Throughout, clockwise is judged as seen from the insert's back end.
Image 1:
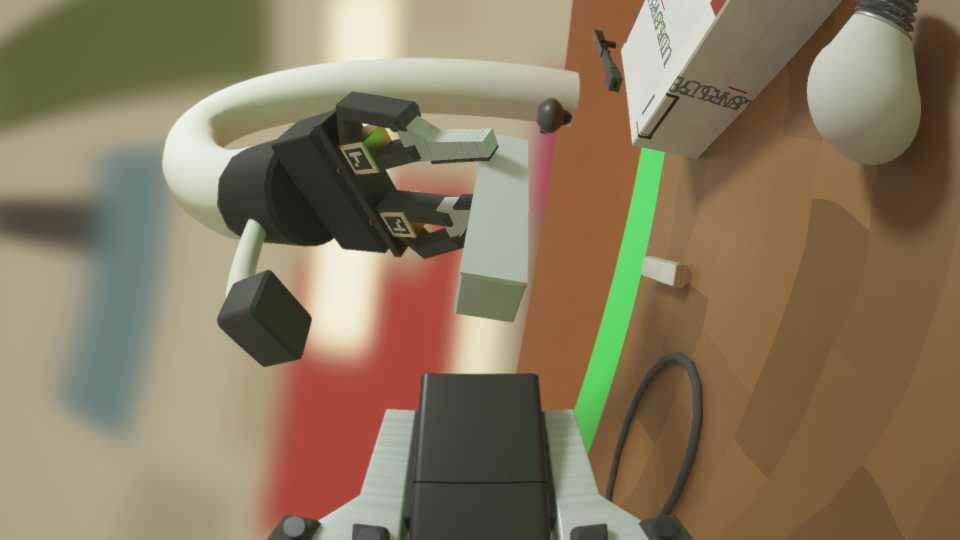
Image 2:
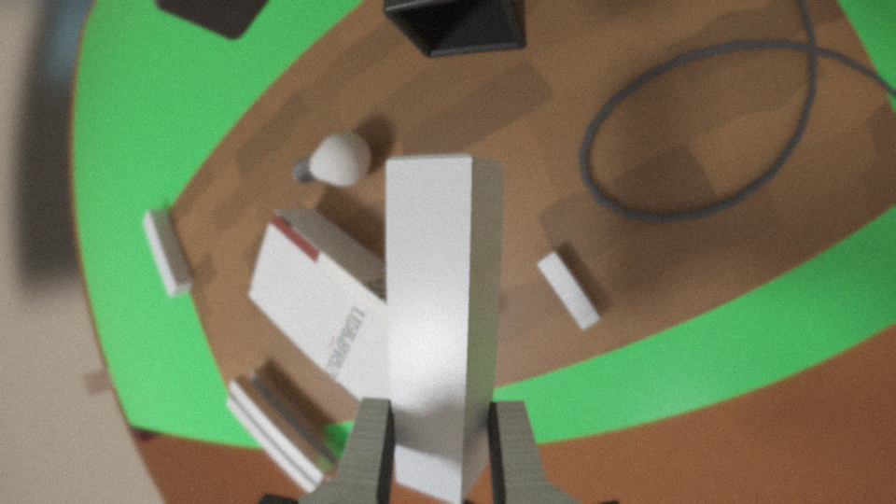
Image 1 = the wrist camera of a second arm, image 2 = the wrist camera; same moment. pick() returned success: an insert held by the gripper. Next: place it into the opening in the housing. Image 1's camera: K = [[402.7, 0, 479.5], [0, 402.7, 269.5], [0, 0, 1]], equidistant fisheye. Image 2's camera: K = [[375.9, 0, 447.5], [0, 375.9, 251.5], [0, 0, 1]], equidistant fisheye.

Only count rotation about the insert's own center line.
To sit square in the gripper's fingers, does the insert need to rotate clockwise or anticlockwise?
Clockwise
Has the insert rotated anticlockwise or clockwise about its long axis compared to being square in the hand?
Anticlockwise
